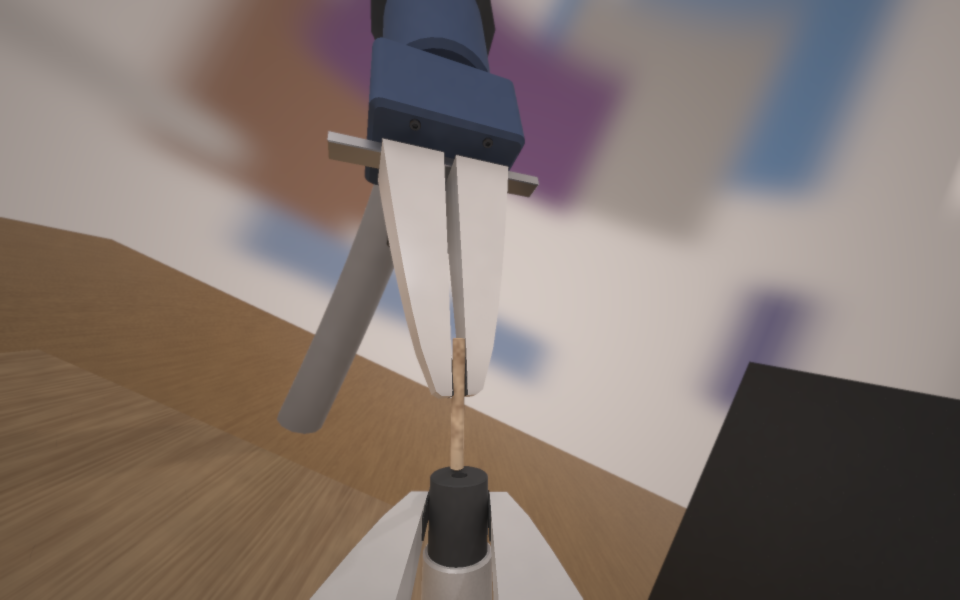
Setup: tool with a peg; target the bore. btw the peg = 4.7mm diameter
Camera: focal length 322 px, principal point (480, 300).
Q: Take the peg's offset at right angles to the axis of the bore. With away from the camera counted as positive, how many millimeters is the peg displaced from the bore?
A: 3.7 mm
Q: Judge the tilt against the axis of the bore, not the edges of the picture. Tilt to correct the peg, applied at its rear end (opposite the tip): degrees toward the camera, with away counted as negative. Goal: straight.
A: -2°
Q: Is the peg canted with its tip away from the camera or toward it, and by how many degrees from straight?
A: Tip away from the camera, 2°
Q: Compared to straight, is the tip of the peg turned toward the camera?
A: No
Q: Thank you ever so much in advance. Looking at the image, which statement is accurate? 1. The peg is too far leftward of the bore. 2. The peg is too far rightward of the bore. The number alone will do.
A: 1
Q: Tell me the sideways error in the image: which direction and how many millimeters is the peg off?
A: Left, 0.9 mm
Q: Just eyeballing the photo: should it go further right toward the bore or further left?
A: It should go further right.
